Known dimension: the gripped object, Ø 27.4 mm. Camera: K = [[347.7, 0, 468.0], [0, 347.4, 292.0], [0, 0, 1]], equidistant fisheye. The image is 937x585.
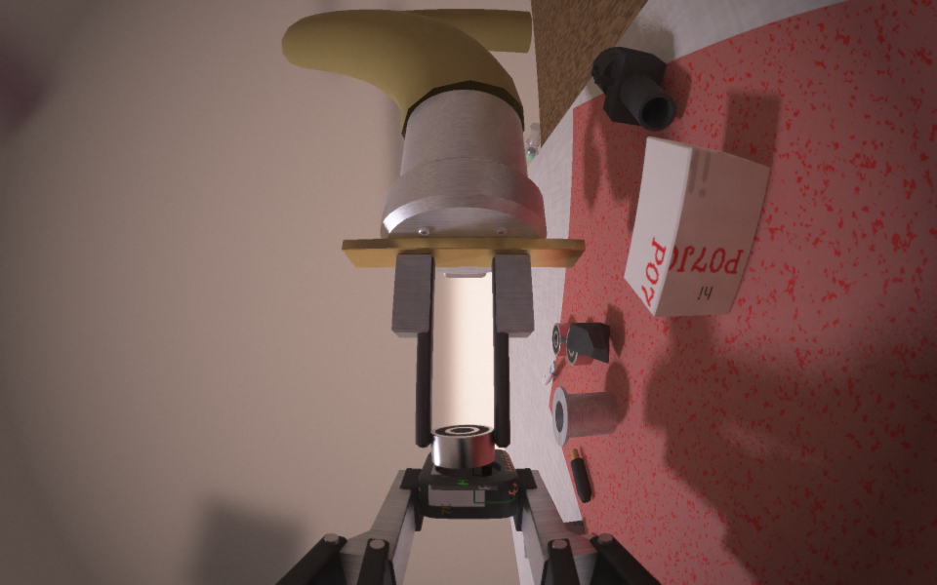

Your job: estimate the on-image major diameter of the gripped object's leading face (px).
63 px

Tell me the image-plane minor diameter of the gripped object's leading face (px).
18 px

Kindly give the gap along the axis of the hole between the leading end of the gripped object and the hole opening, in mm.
3.6 mm

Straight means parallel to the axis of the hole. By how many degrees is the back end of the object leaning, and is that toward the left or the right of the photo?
3°, toward the left.

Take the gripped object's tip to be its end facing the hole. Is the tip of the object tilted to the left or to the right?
The tip is tilted to the right.

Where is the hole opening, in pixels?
(468, 467)

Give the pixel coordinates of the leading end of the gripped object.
(463, 459)

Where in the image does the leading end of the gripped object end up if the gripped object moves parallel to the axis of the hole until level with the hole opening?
(463, 466)

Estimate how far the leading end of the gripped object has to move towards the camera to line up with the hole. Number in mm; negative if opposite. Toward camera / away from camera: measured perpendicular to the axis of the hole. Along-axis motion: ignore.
0.9

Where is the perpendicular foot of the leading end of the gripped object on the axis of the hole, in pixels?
(468, 459)
